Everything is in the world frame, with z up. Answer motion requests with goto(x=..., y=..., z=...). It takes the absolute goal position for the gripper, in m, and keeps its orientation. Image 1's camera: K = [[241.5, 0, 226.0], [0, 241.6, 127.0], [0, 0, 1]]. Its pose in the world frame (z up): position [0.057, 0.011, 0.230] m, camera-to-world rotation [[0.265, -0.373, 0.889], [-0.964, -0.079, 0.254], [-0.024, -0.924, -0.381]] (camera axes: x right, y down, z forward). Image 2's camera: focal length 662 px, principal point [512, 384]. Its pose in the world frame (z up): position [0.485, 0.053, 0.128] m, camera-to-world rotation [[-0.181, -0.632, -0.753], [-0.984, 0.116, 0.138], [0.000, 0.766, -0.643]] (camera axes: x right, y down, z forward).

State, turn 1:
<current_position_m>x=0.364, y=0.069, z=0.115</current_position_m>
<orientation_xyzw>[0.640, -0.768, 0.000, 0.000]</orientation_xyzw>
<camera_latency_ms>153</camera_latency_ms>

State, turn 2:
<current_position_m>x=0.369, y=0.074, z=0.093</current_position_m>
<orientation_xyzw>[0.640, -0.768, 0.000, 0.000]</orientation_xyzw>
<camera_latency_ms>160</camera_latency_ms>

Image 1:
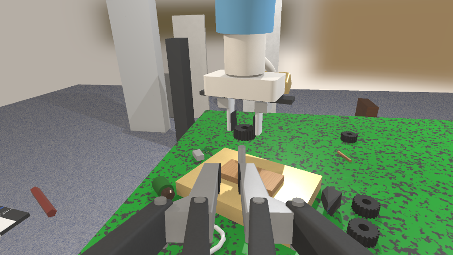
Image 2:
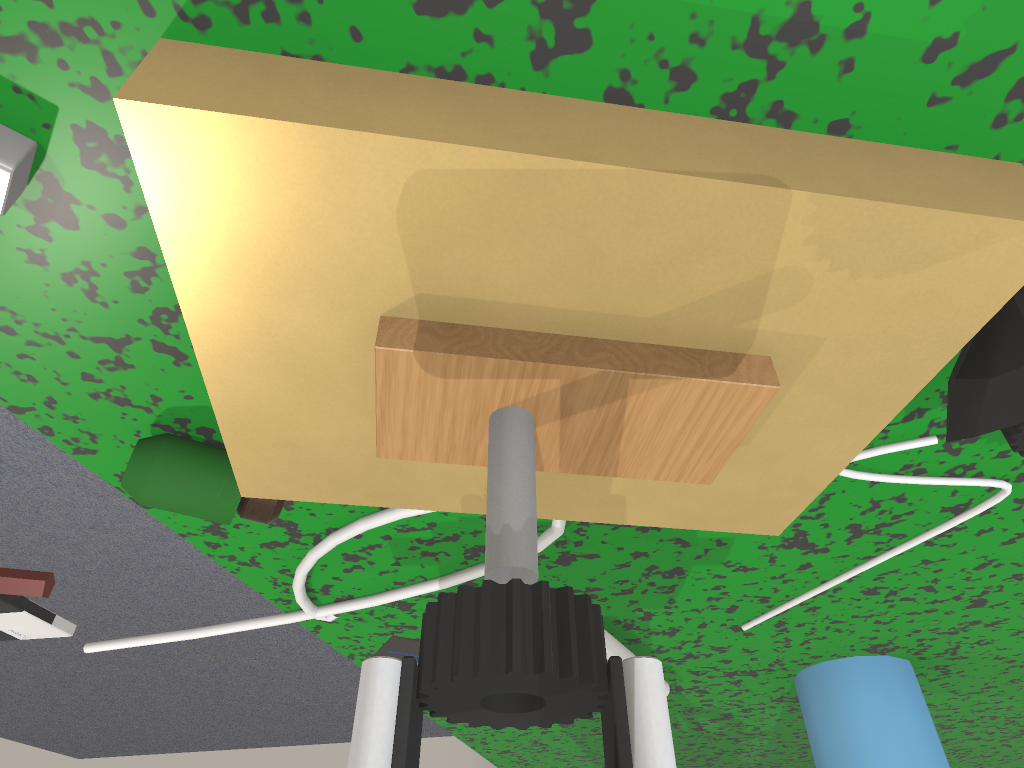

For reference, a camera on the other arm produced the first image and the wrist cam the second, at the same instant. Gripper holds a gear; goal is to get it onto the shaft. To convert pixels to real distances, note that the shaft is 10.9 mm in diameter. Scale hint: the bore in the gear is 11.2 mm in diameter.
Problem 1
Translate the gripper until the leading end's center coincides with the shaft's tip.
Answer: goto(x=0.360, y=0.076, z=0.081)

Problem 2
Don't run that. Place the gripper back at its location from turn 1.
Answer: goto(x=0.364, y=0.069, z=0.115)

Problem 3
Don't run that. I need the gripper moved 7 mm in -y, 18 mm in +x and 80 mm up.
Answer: goto(x=0.387, y=0.067, z=0.173)
